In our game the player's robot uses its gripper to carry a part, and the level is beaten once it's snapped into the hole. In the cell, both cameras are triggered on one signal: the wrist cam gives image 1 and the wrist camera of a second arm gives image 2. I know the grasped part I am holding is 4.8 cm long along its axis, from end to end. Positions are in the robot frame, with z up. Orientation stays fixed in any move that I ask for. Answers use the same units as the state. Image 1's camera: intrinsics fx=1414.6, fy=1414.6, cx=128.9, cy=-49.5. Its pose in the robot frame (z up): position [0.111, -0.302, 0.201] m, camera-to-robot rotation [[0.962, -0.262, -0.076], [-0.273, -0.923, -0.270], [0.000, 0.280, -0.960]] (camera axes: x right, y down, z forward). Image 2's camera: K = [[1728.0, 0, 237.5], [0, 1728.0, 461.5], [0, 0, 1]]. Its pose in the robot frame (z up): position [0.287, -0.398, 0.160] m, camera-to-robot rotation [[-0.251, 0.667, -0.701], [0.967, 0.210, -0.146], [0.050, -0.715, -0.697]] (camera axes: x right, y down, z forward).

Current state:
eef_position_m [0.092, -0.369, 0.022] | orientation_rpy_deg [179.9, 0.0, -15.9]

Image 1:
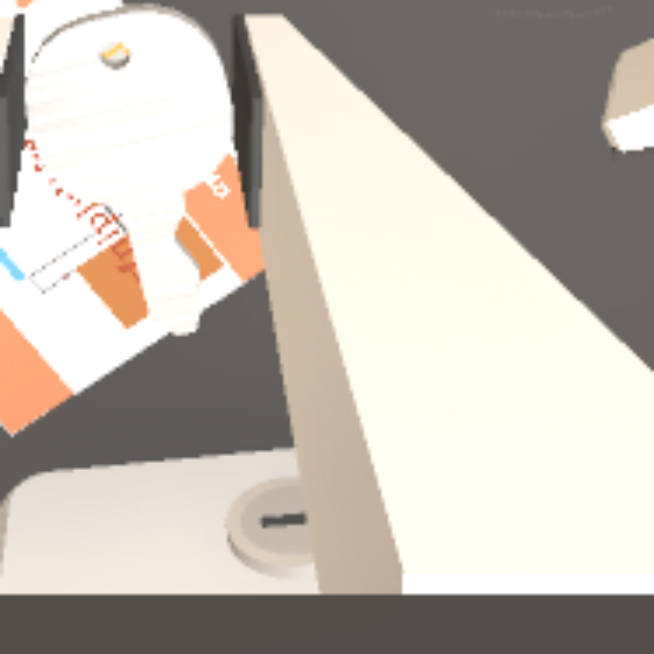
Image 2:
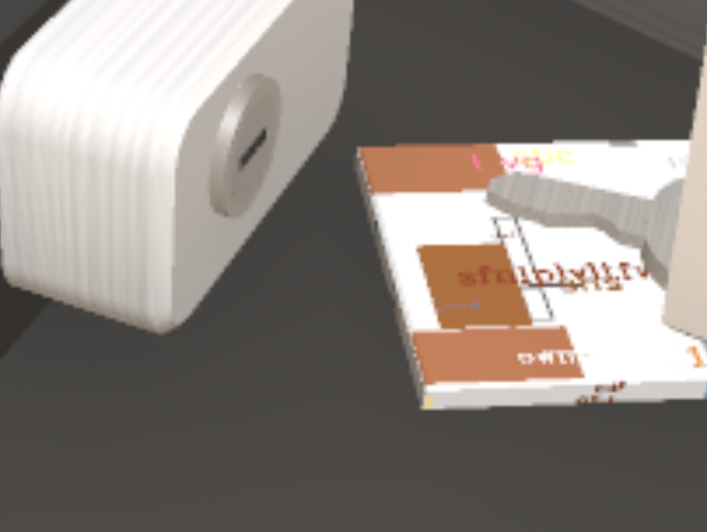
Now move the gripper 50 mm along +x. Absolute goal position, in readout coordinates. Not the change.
[0.142, -0.369, 0.022]
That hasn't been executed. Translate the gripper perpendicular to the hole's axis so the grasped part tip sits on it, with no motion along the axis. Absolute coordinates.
[0.104, -0.371, 0.027]
